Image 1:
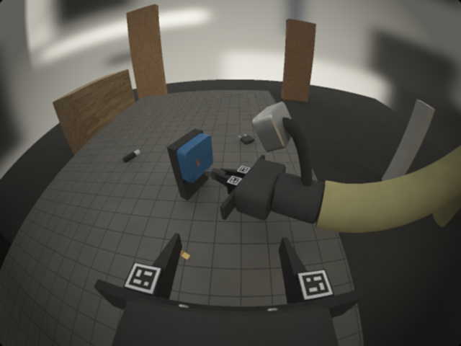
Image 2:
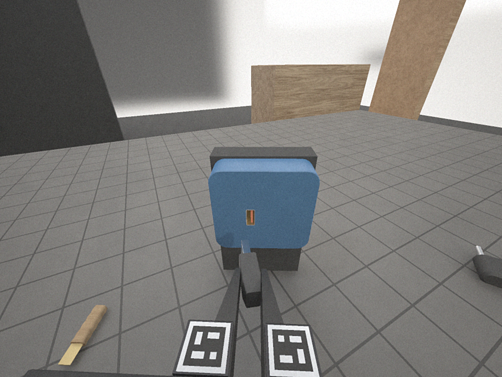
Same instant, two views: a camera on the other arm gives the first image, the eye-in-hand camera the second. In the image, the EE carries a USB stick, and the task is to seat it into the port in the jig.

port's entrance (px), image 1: (198, 163)
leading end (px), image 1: (205, 172)
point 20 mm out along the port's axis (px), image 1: (207, 166)
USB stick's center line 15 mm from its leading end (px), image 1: (214, 173)
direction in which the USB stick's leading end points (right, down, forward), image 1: [-0.94, -0.21, 0.27]
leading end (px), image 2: (244, 246)
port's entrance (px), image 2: (250, 217)
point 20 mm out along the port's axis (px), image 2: (249, 239)
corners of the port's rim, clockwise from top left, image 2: (246, 210), (254, 210), (254, 224), (246, 224)
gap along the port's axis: 16.5 mm
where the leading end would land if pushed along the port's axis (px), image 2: (245, 228)
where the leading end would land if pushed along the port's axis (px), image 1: (197, 168)

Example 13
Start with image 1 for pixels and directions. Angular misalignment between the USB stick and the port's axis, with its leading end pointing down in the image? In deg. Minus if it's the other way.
8

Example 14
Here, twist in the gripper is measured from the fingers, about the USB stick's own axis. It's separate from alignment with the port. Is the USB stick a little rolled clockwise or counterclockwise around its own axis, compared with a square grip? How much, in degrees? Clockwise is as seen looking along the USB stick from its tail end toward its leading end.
0 degrees

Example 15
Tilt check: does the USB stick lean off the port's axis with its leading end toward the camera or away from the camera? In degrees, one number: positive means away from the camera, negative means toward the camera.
-7

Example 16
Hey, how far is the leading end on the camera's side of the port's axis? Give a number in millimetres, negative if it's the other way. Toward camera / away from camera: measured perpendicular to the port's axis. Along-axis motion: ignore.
-5.0

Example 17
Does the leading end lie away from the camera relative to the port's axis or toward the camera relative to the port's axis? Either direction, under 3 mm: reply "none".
away
